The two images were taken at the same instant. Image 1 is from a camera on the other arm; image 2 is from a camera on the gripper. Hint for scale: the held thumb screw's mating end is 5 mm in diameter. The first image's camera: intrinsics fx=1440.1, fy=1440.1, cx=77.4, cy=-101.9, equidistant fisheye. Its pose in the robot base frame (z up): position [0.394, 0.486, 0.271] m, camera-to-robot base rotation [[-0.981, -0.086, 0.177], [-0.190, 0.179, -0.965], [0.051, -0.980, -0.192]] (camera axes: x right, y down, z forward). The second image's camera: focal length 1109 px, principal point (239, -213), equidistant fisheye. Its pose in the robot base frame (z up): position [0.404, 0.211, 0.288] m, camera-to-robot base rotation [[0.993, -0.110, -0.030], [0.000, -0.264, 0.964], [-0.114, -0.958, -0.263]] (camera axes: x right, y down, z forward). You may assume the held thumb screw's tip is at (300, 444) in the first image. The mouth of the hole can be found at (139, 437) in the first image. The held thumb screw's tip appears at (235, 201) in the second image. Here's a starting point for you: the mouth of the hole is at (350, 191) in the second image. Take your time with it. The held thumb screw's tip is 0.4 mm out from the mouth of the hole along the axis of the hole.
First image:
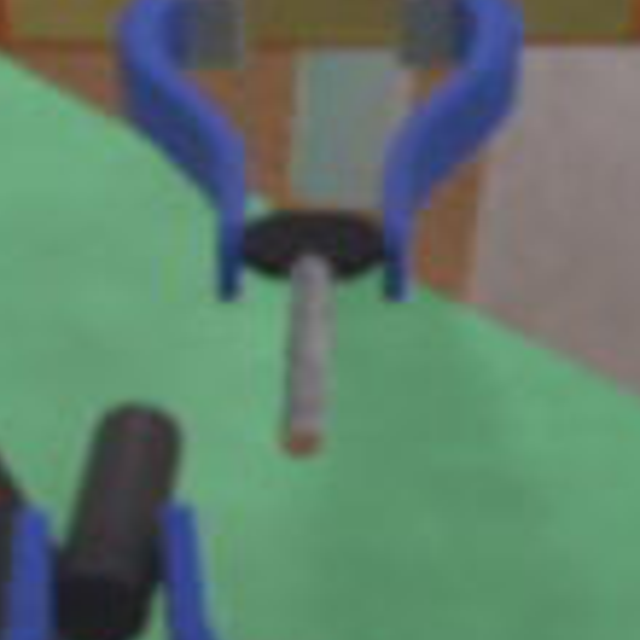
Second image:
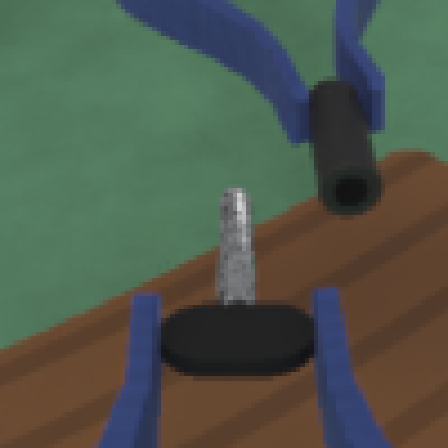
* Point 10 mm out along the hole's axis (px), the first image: (150, 388)
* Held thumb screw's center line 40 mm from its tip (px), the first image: (312, 242)
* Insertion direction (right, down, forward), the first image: [-0.17, 0.24, -0.96]
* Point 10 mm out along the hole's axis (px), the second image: (358, 227)
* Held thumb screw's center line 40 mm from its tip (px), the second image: (237, 344)
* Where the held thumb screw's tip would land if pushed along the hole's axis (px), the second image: (235, 199)
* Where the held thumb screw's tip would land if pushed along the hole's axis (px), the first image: (300, 446)
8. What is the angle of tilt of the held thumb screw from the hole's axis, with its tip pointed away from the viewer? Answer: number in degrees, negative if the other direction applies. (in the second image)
7
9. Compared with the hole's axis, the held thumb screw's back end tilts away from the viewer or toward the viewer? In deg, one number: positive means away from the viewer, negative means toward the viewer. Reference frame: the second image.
-7
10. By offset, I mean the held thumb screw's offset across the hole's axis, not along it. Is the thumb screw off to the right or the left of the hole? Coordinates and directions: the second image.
It's off to the left.
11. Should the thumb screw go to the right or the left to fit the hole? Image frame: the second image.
It should go to the right.
